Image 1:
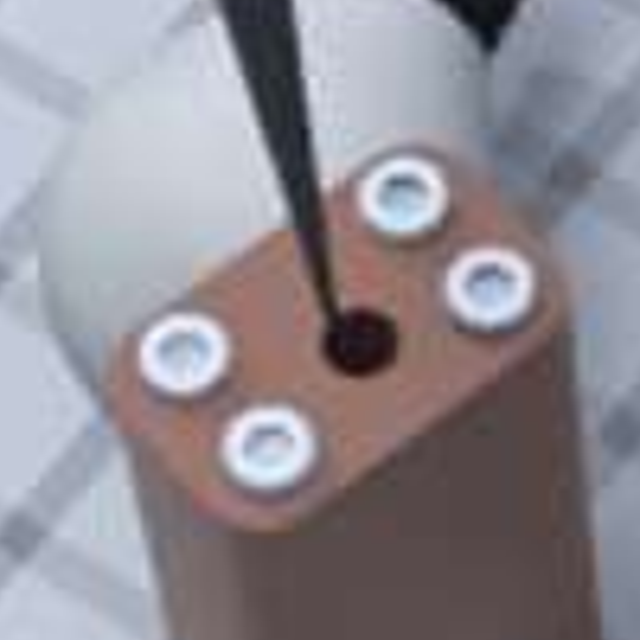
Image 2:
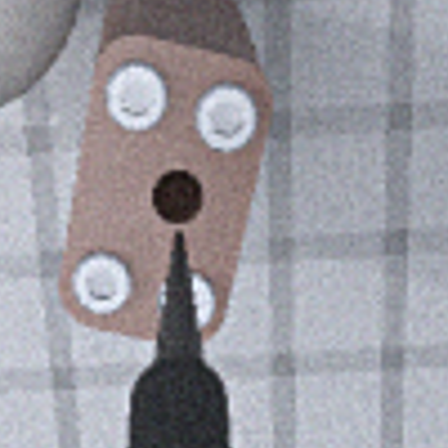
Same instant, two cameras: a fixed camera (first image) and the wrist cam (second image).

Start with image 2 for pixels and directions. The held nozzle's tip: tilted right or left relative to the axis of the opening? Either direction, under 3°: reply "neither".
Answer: neither
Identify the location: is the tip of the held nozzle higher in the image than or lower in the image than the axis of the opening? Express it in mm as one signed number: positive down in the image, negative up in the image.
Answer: 2
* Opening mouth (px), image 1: (360, 343)
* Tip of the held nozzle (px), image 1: (331, 318)
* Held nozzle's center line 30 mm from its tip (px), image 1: (277, 90)
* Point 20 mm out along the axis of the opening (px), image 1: (337, 193)
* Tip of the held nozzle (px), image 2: (179, 234)
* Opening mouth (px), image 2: (177, 197)
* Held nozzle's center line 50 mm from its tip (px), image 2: (179, 413)
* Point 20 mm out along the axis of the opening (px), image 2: (181, 244)
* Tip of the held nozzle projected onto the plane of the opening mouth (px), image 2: (178, 219)
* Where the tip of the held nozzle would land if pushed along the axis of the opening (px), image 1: (339, 366)
